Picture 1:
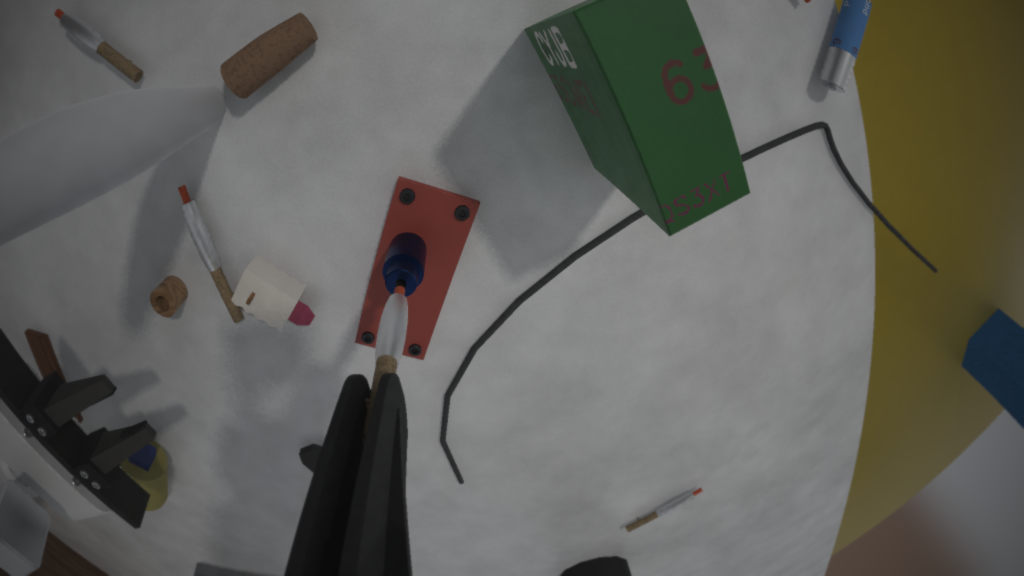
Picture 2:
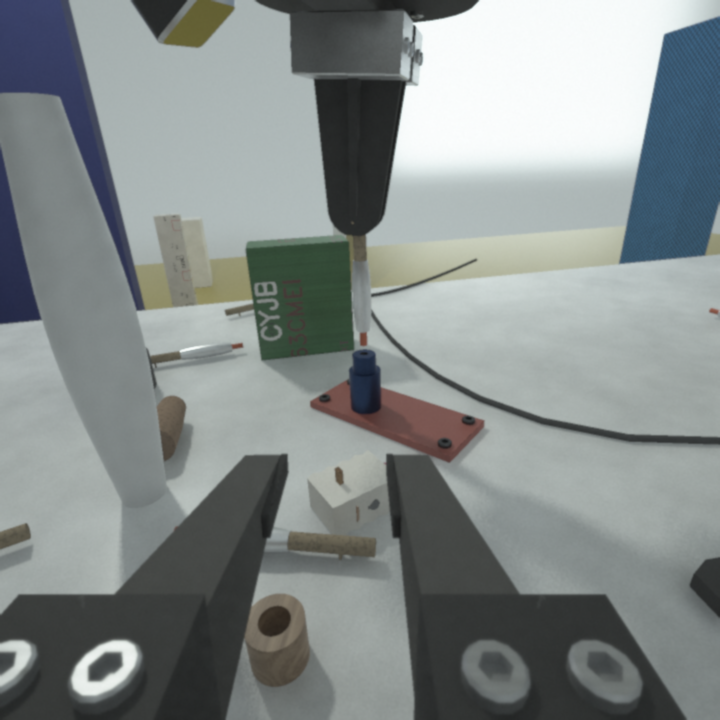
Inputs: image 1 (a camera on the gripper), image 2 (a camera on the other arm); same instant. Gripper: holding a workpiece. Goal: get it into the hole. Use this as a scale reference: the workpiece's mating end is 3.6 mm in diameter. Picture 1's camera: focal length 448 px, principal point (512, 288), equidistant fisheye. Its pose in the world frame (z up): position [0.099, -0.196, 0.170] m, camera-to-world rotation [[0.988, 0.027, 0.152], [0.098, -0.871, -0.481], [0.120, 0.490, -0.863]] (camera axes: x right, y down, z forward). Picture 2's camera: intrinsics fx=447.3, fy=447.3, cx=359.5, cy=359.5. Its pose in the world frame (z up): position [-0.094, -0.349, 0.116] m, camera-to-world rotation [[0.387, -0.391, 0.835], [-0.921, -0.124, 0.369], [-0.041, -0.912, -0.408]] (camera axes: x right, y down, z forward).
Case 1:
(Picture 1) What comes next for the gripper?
It's lined up and straight, so push it straight in.
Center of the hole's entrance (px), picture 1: (400, 284)
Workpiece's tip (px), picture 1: (399, 290)
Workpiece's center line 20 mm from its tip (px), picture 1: (393, 323)
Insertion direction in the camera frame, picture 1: [-0.12, -0.49, 0.86]
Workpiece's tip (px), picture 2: (363, 344)
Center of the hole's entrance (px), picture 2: (364, 353)
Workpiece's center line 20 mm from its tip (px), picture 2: (362, 303)
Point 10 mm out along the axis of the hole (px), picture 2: (363, 333)
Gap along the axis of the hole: 4.4 mm
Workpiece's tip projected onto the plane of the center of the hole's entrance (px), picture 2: (364, 353)
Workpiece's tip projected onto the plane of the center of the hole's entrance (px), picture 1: (401, 284)
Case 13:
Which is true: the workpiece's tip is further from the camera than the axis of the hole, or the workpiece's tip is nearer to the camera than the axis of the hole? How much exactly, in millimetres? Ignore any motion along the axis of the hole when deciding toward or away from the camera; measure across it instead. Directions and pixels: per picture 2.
0.1 mm further
